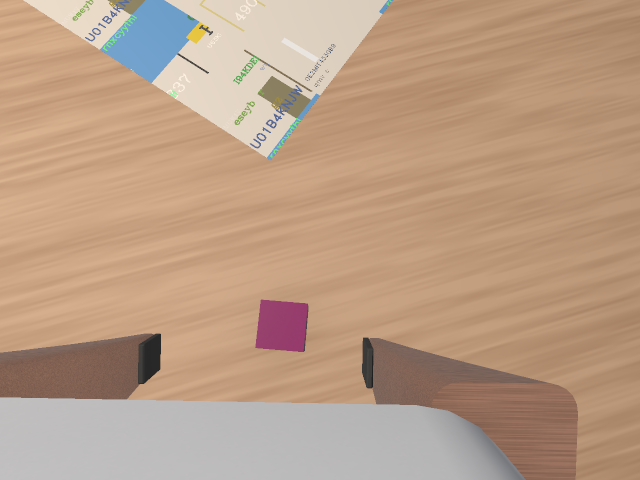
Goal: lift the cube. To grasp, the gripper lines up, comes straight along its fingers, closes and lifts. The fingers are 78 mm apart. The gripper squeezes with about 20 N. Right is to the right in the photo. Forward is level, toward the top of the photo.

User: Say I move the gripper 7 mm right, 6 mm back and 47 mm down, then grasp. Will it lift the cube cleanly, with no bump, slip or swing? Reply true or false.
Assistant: false
